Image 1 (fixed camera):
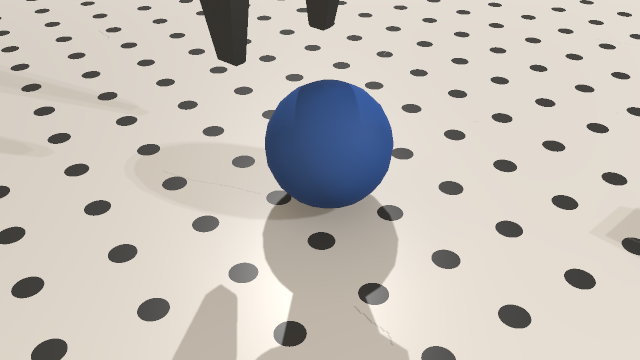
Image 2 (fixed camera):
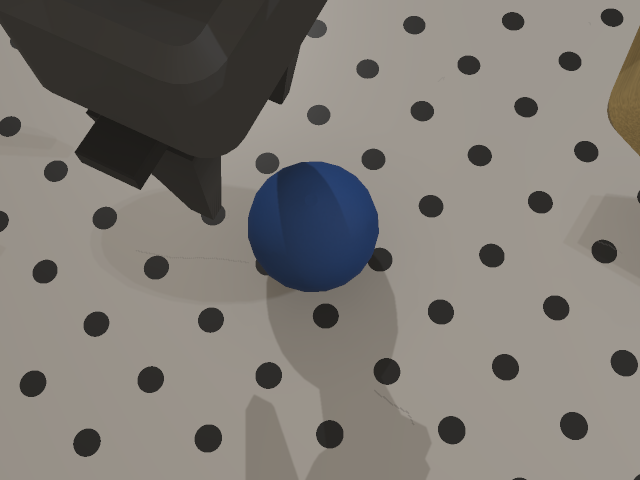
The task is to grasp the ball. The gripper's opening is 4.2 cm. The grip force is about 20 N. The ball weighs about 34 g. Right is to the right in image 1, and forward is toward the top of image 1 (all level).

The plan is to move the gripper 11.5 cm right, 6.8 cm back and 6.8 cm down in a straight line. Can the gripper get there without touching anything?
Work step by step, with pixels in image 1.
Path of the gripper's tip: (279, 43) to (610, 310)
Height above the table: 5.5 cm to -1.3 cm
After 2.7 cm, a finger hits the ball at (303, 111).
Answer: No
